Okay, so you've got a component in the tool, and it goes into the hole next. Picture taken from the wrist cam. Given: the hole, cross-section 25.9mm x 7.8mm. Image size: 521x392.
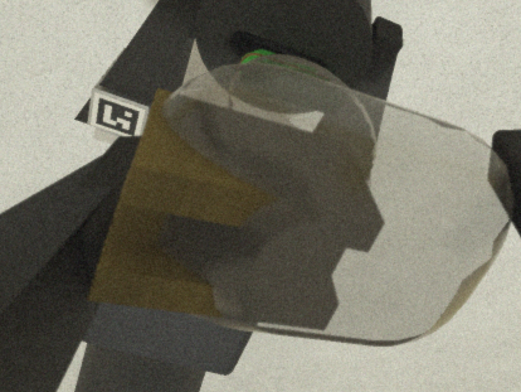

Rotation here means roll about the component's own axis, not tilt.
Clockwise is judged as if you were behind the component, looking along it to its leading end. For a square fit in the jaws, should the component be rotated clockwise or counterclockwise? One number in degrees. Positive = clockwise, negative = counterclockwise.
-25.1

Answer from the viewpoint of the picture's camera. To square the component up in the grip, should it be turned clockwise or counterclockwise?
counterclockwise
